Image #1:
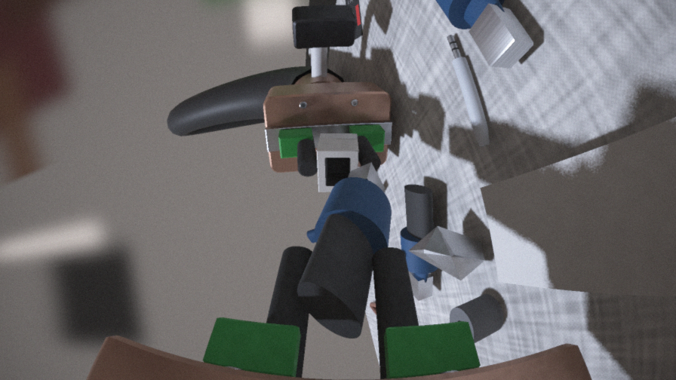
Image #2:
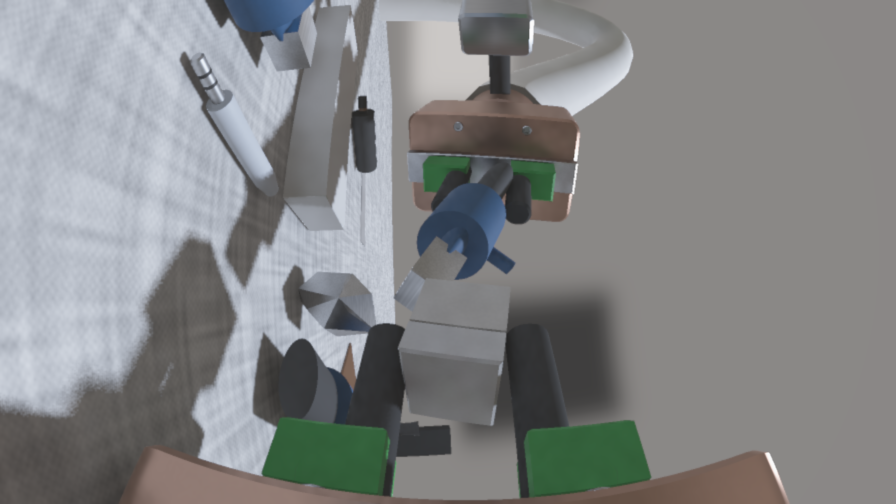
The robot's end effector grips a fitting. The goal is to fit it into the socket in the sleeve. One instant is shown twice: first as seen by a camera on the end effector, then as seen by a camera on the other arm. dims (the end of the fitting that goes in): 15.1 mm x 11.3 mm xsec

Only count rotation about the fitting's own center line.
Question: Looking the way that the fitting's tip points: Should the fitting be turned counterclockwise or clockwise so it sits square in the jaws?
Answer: Clockwise
